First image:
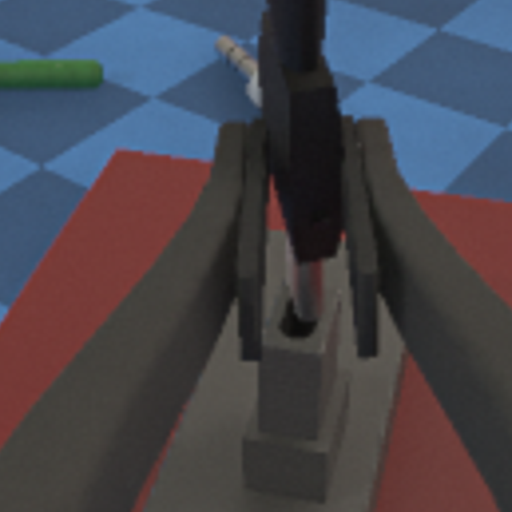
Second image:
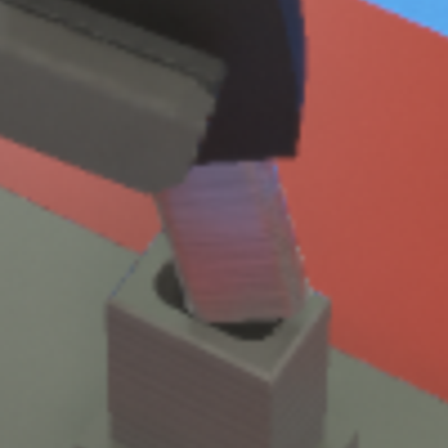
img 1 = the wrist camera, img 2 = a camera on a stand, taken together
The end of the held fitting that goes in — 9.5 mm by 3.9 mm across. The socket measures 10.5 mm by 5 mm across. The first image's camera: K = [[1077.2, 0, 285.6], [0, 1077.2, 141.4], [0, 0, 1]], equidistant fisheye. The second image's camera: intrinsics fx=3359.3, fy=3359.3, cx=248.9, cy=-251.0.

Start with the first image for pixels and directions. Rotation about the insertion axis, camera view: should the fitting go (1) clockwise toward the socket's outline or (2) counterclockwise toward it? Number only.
1

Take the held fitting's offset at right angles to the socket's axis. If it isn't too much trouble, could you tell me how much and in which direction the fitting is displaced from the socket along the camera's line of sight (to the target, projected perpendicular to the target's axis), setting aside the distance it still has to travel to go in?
2.7 mm away from the camera

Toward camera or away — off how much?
2.7 mm away from the camera.
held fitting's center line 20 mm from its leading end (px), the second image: (193, 110)
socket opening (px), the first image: (301, 314)
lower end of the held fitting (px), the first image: (305, 296)
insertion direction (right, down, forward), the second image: [-0.01, 0.72, 0.69]

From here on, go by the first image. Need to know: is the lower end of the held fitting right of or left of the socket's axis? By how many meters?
0.0005 m right
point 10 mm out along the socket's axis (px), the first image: (303, 259)
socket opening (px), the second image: (218, 297)
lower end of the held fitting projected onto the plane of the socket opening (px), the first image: (305, 302)
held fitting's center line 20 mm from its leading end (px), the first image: (302, 205)
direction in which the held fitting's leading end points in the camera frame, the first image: [0.03, 0.70, 0.71]

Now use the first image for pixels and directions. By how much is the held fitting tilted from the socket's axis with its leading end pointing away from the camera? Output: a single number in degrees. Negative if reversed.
+14

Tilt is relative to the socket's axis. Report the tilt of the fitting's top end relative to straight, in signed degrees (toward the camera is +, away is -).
+14°

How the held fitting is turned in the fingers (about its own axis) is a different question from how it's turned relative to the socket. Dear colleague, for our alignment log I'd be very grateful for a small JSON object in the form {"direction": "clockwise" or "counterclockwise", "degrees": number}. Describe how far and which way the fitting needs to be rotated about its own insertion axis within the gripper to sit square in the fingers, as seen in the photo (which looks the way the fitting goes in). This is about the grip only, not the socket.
{"direction": "clockwise", "degrees": 12}
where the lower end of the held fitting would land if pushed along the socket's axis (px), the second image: (250, 311)
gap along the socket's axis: 0.0012 m
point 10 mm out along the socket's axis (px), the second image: (219, 213)
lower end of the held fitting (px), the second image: (250, 302)

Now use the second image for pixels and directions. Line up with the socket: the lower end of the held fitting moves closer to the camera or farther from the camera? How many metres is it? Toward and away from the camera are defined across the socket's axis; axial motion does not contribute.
0.0013 m farther
